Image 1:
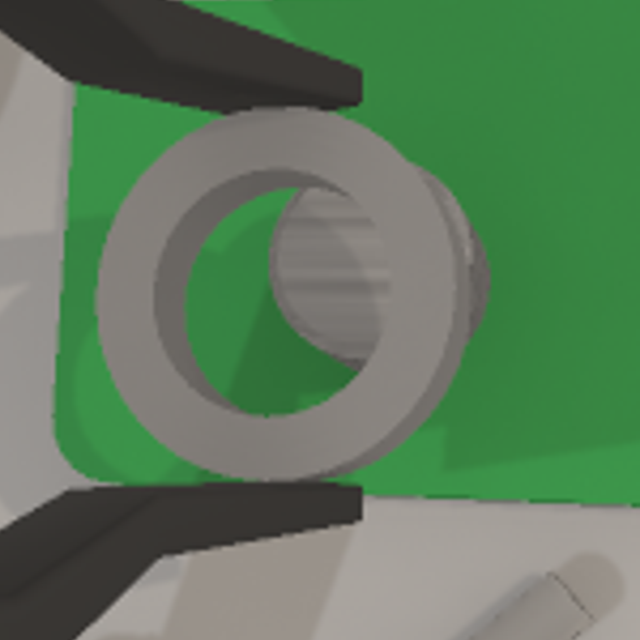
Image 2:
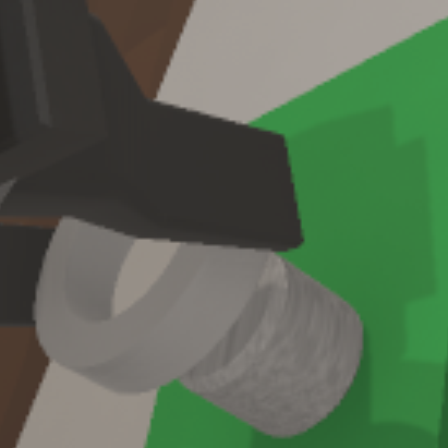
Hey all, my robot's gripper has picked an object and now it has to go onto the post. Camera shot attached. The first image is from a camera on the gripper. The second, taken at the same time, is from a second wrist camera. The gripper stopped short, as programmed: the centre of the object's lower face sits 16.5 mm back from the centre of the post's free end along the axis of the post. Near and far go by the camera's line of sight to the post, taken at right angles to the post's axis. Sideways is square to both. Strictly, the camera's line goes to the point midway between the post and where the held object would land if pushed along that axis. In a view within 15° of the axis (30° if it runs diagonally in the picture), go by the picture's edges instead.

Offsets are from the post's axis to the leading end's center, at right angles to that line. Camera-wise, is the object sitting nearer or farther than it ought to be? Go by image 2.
nearer
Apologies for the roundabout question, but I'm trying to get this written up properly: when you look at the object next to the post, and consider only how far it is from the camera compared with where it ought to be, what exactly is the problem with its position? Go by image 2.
It's too close to the camera
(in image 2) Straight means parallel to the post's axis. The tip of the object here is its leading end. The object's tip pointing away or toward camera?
away
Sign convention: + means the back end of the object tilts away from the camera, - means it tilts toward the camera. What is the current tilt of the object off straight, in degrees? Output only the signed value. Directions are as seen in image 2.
-3
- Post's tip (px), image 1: (365, 254)
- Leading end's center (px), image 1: (295, 304)
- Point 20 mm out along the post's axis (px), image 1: (325, 214)
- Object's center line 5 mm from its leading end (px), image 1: (281, 298)
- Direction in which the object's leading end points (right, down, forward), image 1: [0.29, 0.06, 0.95]
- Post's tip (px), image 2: (220, 313)
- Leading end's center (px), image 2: (174, 266)
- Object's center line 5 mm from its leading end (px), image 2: (147, 249)
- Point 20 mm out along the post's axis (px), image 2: (120, 251)
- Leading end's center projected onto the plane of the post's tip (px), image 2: (257, 320)
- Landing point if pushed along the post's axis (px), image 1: (330, 329)
